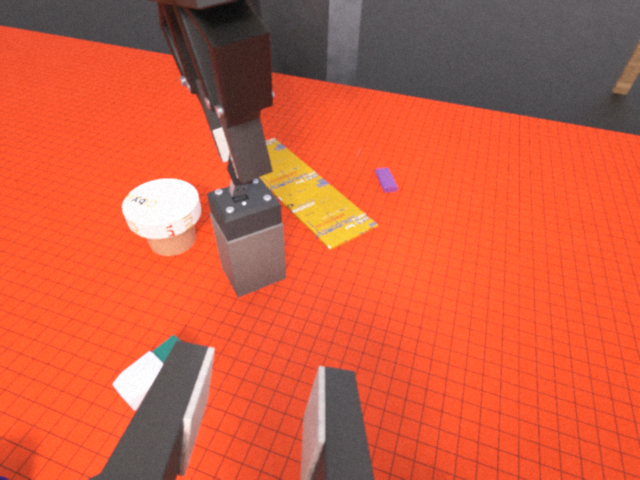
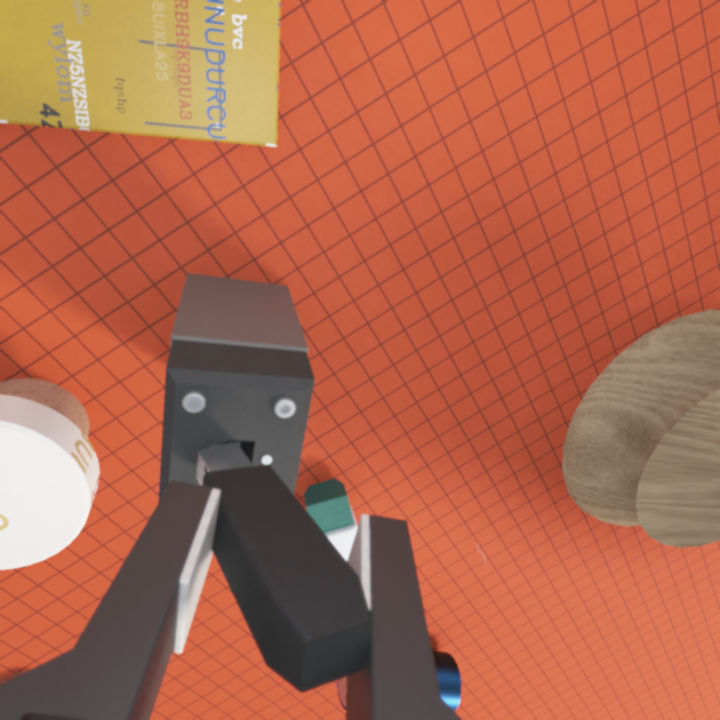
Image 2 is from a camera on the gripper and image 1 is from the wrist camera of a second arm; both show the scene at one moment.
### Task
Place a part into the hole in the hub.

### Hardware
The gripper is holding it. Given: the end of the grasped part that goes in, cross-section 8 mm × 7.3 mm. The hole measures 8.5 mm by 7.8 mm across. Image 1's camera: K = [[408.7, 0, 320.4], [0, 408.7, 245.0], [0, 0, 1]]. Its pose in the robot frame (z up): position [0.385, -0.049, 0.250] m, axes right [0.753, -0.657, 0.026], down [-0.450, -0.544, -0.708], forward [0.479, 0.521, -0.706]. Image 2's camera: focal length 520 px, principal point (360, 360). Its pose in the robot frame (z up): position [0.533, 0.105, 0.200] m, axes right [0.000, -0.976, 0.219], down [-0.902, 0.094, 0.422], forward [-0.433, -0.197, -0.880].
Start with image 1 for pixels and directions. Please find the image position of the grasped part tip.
(236, 191)
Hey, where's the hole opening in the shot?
(239, 196)
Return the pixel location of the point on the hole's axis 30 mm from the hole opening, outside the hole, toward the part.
(232, 148)
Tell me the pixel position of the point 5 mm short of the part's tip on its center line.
(238, 185)
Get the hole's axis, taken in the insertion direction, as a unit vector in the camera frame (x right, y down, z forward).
[-0.03, 0.71, 0.71]
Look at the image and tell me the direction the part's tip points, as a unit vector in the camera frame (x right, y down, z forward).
[-0.29, 0.54, 0.79]
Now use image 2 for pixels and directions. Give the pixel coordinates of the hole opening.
(233, 458)
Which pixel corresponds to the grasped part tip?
(215, 462)
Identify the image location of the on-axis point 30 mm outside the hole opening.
(234, 575)
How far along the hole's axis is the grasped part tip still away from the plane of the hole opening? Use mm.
2 mm
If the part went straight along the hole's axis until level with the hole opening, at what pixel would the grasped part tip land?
(216, 457)
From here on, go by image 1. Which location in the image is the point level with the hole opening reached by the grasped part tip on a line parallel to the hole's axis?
(237, 193)
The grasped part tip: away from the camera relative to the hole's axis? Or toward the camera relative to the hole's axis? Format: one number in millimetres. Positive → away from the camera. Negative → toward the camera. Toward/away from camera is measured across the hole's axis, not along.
+3
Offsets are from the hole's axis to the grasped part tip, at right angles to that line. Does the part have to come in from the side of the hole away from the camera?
Yes
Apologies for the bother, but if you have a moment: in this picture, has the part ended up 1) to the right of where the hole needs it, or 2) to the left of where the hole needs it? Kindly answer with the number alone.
2
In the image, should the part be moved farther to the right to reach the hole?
Yes
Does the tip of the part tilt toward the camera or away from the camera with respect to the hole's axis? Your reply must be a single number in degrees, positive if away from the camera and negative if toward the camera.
+14
